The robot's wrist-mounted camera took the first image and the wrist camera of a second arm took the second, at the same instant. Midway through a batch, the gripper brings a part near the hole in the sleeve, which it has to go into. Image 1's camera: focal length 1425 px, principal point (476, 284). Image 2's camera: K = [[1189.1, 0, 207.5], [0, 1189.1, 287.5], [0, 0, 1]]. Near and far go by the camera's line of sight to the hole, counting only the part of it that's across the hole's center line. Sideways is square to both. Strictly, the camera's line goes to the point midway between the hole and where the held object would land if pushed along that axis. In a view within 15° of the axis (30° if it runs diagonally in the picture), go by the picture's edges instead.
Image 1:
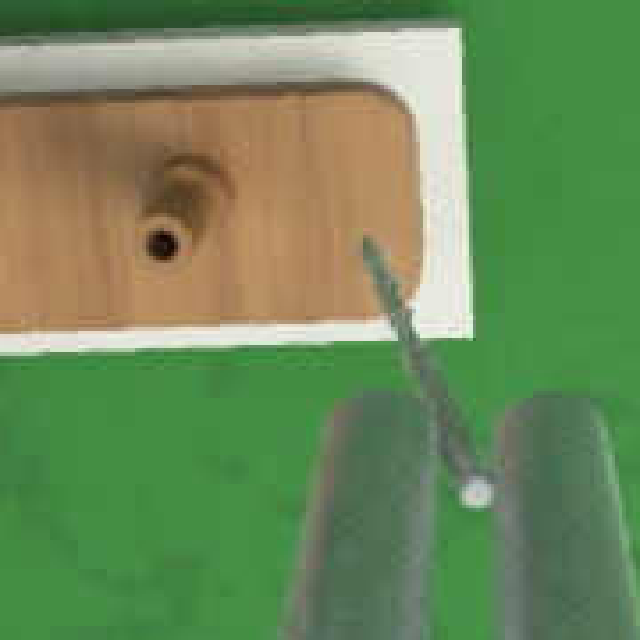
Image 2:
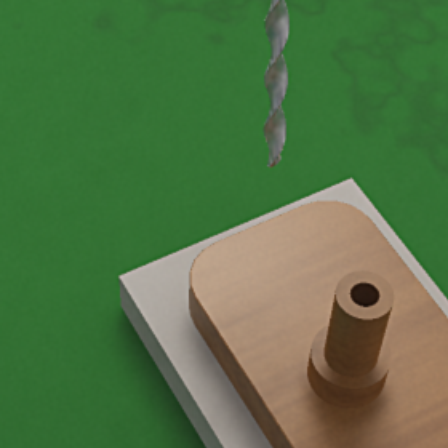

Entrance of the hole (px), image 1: (161, 245)
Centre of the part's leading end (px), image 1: (370, 245)
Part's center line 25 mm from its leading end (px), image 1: (407, 328)
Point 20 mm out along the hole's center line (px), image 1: (126, 301)
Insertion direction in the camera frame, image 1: [0.00, -0.35, 0.94]
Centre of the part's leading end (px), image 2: (274, 161)
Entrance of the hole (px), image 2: (364, 294)
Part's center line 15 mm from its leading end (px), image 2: (275, 76)
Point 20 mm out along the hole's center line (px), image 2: (385, 207)
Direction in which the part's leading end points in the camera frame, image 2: [0.02, 0.75, 0.66]
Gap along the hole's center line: 1 mm
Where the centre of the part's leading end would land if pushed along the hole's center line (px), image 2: (273, 163)
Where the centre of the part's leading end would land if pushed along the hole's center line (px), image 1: (371, 244)
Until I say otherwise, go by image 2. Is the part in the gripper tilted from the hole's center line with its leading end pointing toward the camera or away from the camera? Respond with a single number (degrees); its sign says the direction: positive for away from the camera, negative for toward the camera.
-13
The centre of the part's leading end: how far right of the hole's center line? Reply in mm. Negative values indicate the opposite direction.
-16
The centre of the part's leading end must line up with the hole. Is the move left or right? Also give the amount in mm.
16 mm right
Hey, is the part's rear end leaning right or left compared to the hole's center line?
Left
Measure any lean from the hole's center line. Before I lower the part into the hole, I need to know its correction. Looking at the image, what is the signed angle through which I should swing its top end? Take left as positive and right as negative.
-5°
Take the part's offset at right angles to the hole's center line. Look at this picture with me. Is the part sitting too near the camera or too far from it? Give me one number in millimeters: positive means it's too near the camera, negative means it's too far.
-22 mm
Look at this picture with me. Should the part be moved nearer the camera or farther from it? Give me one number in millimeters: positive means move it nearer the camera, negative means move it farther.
+22 mm
